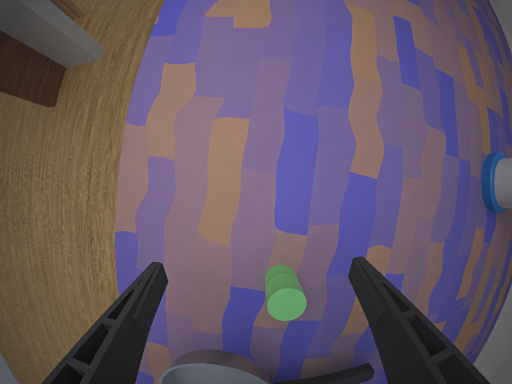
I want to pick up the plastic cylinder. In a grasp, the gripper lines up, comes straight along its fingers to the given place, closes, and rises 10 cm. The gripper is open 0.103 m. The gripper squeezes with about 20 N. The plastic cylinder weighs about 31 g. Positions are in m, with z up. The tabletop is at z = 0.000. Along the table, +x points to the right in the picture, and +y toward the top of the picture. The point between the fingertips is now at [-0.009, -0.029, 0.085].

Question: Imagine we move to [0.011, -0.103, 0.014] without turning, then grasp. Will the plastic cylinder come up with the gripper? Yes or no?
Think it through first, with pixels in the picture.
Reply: Open fingertips: [223, 313] and [330, 308]
Their height above the table: 0.014 m
Way in: clear.
Between the pads: nothing. They close 0.009 m to the side of it.
Answer: No

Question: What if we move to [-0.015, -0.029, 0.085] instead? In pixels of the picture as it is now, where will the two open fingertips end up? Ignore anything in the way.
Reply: [156, 271] and [340, 268]
